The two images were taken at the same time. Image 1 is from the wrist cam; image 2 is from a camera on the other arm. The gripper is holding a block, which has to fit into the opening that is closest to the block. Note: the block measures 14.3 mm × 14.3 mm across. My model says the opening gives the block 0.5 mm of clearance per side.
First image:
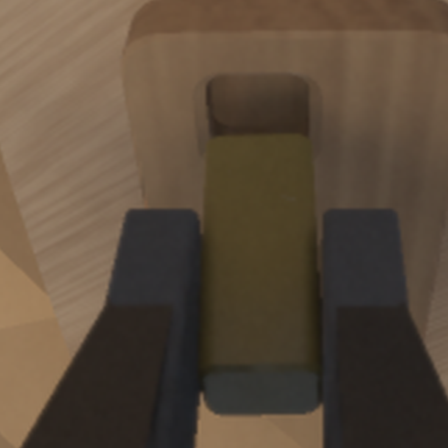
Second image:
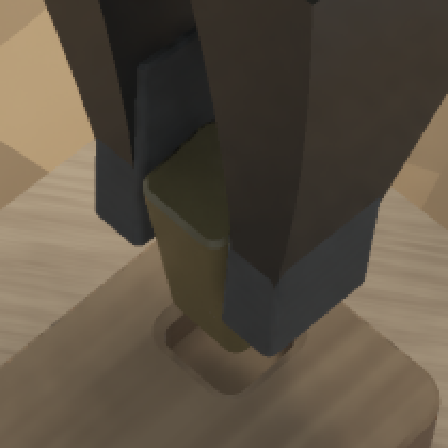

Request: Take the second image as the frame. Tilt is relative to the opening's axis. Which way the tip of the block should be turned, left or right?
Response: It should be turned to the left.
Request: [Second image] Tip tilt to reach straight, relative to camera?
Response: 8° toward the camera.
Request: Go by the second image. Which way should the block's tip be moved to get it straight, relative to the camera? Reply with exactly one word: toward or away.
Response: toward
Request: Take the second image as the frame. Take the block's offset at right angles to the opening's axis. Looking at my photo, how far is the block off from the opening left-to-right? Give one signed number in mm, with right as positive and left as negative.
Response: +0.8 mm
